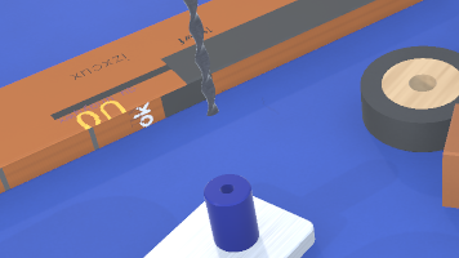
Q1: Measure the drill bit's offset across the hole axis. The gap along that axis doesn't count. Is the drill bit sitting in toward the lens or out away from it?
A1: in

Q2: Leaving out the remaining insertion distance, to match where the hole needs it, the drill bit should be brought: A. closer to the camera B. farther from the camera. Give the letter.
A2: B

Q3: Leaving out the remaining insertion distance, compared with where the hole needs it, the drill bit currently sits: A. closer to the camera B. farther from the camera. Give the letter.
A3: A
